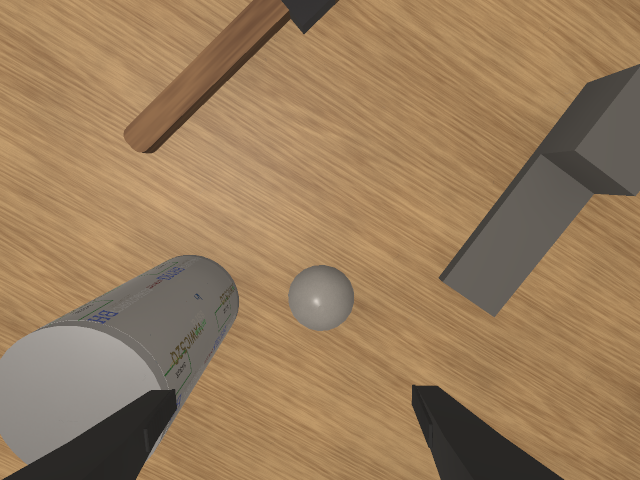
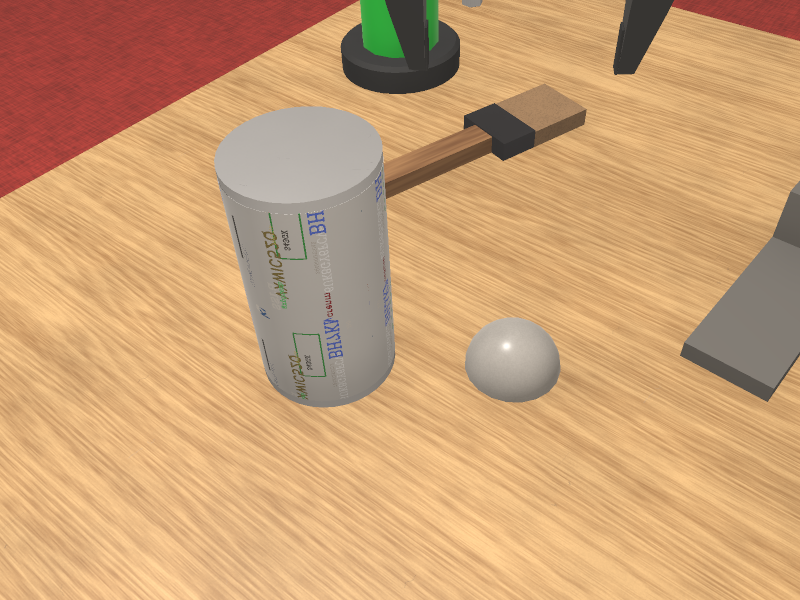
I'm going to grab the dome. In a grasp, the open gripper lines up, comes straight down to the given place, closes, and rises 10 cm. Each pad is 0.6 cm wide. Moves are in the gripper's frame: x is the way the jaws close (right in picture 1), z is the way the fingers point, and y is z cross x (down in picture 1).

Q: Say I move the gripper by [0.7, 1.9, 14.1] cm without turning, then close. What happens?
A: It's held firmly, and lifts cleanly.

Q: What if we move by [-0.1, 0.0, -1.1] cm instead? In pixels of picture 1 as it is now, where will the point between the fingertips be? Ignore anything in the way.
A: [286, 422]

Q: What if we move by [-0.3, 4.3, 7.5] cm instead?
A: [302, 385]

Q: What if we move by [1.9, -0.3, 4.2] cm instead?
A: [349, 326]

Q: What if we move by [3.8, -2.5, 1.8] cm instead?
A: [409, 291]
